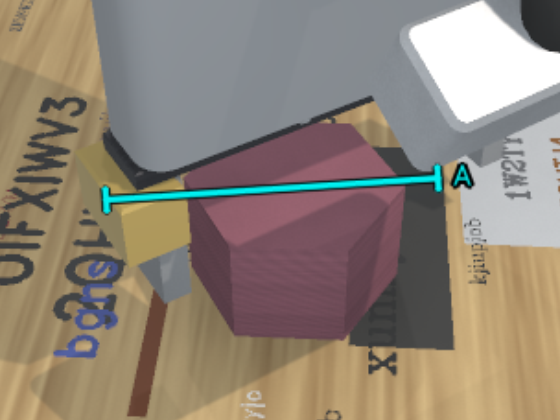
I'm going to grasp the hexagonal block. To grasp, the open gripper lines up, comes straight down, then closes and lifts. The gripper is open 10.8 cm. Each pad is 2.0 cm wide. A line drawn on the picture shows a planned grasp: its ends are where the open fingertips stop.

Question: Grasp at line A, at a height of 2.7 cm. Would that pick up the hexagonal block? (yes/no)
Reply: yes
